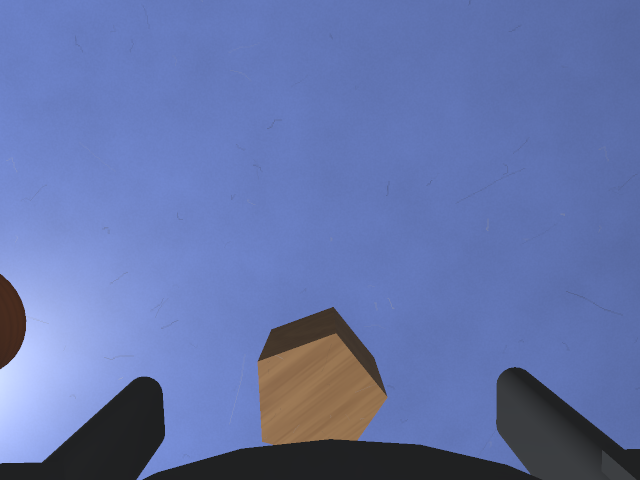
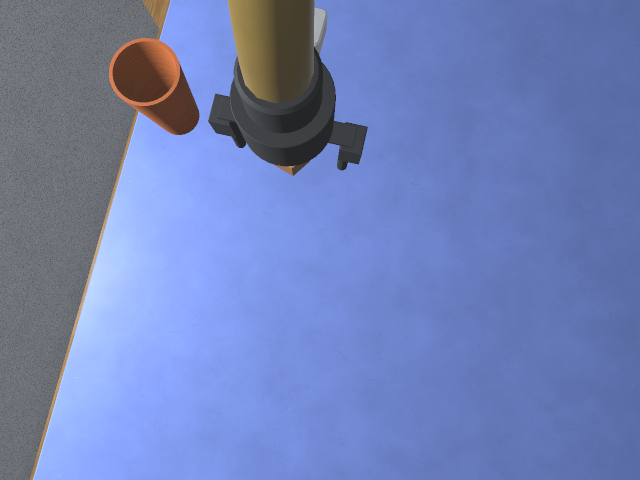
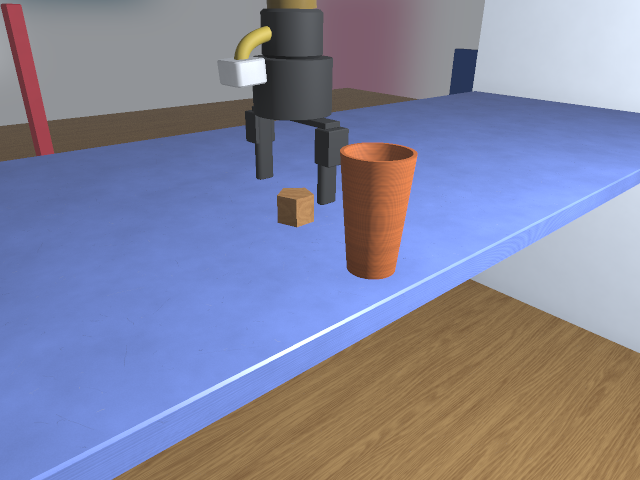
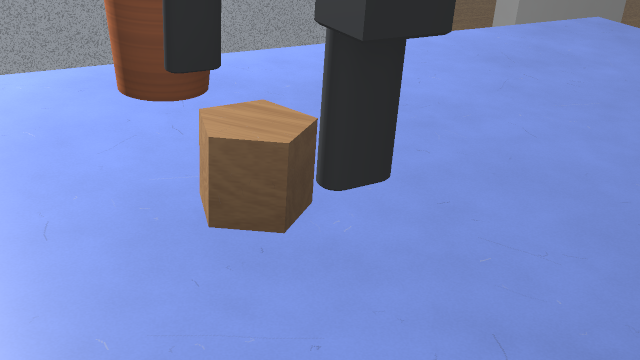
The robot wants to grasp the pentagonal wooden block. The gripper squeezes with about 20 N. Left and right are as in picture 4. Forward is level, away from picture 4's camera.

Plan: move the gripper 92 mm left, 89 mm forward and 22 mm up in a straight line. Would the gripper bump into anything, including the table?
Yes.
